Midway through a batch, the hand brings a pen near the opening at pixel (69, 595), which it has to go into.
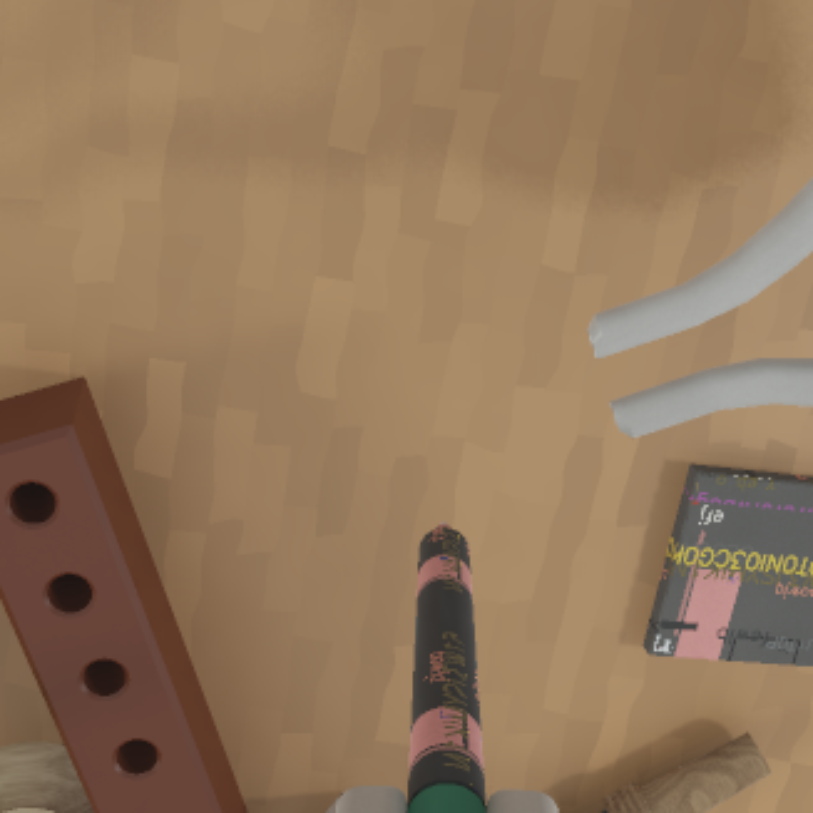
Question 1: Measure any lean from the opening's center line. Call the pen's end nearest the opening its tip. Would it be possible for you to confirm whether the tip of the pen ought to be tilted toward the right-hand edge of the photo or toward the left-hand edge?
It ought to be tilted toward the left-hand edge.
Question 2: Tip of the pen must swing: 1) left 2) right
1
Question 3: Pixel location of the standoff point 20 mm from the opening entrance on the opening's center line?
(60, 641)
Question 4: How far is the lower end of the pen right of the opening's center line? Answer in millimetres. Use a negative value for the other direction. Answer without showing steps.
72
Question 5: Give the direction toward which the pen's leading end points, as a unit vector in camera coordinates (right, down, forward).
[0.02, -0.30, 0.95]
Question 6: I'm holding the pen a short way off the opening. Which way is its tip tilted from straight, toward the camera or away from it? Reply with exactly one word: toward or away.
away
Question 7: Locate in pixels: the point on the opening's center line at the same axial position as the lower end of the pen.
(45, 717)
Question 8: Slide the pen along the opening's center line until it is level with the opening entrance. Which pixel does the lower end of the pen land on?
(404, 431)
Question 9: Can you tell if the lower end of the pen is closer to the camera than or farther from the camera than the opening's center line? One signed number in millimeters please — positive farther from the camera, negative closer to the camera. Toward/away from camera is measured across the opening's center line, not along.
-32
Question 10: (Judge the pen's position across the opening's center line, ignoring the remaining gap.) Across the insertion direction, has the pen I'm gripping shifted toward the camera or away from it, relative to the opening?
It has shifted toward the camera.
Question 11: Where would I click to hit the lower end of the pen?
(443, 523)
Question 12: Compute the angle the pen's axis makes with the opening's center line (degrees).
11.4°
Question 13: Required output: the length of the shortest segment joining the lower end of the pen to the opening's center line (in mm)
79 mm
